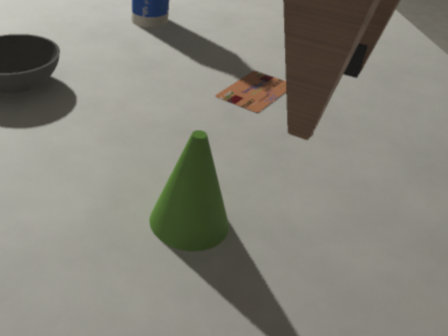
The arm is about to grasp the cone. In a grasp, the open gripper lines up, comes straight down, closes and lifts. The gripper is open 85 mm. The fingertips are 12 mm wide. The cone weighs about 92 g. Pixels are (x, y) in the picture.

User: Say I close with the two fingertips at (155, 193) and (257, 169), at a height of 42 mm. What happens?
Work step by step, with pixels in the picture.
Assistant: Way in: clear.
The fingers overlap it by 41 mm from their tips.
Width at the pads: 35 mm
Once gripped, the pads press on it about 15° from head-on.
Weight: about 92 g
Center of mass: (191, 198), 4 mm horizontally from the middle of where it's gripped
The pads can hold that.
Answer: It's held firmly, and lifts cleanly.
